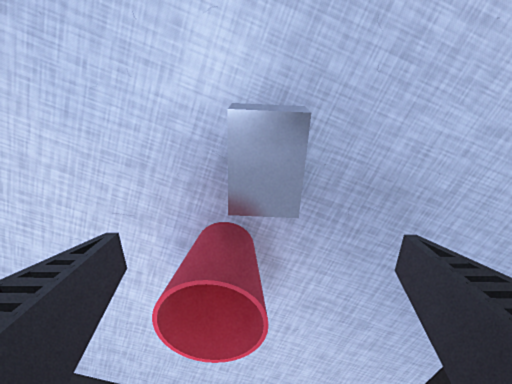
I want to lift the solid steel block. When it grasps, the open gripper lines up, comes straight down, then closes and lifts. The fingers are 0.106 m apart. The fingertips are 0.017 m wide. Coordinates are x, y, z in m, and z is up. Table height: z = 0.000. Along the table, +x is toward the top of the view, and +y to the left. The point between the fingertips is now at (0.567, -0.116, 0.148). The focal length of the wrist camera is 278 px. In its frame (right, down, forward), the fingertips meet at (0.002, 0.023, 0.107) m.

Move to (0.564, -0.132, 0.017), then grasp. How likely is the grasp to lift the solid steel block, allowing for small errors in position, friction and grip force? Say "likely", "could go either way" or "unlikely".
likely
